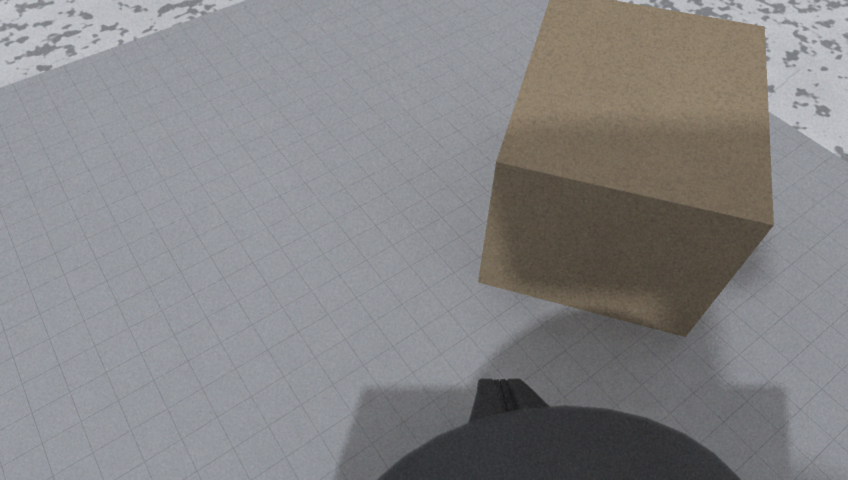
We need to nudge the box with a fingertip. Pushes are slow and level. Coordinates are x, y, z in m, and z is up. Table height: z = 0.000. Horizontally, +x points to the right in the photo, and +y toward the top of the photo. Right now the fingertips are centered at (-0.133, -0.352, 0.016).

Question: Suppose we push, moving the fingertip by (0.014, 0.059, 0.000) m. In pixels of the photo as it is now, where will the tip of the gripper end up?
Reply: (529, 209)

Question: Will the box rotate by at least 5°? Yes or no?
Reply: Yes

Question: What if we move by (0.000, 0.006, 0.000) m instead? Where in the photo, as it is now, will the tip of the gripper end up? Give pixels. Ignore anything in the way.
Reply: (497, 370)
